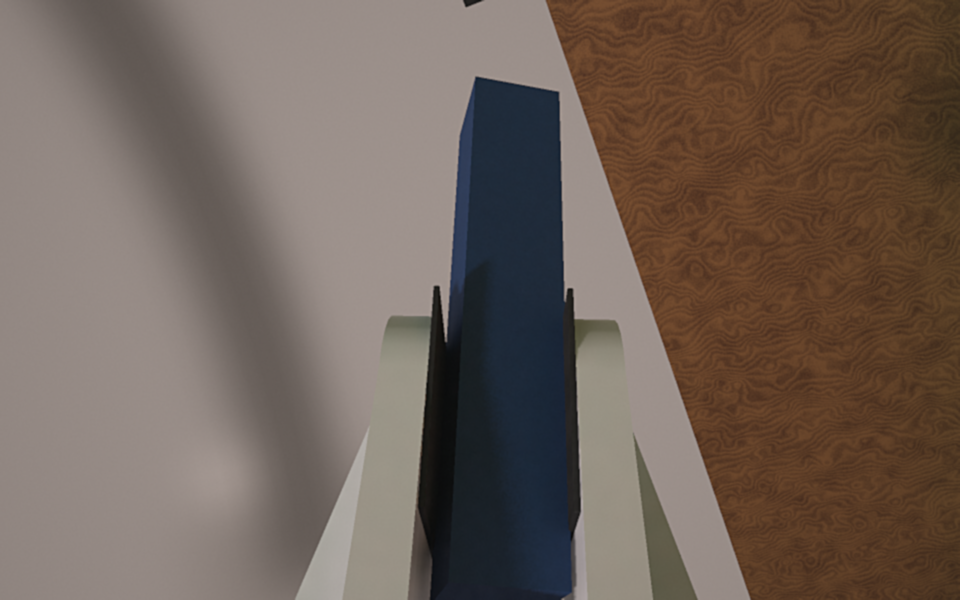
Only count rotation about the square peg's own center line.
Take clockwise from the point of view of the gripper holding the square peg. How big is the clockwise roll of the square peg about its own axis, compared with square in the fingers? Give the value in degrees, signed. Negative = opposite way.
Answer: 13

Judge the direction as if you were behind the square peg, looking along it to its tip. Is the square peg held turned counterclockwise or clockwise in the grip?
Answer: clockwise

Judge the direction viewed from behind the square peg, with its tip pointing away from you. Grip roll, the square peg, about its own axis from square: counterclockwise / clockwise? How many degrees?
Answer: 13 degrees clockwise

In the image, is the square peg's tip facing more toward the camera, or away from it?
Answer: away
